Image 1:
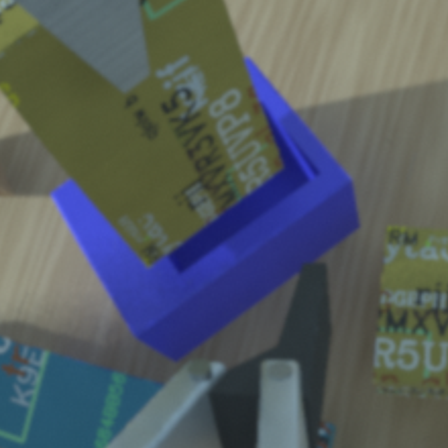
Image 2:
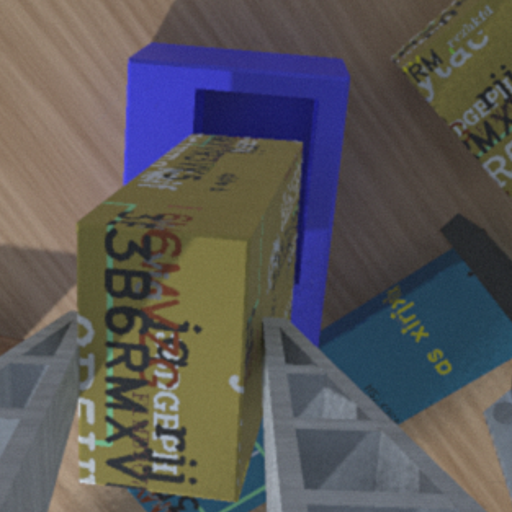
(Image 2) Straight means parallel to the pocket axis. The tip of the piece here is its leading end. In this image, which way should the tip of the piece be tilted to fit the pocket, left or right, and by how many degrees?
Left, 6 degrees
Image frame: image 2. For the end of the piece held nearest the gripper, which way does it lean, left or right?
left
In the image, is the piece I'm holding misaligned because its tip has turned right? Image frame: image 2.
Yes
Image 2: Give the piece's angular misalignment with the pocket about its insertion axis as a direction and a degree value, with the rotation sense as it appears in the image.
anticlockwise 2 deg
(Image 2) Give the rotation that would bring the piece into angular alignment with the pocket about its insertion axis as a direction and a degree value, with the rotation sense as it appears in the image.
clockwise 2 deg
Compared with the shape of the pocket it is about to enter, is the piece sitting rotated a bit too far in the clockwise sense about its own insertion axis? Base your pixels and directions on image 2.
No
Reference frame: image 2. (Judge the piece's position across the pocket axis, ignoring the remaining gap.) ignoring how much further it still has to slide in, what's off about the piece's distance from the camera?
it's too far
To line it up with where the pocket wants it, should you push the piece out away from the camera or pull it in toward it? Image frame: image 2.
Pull in
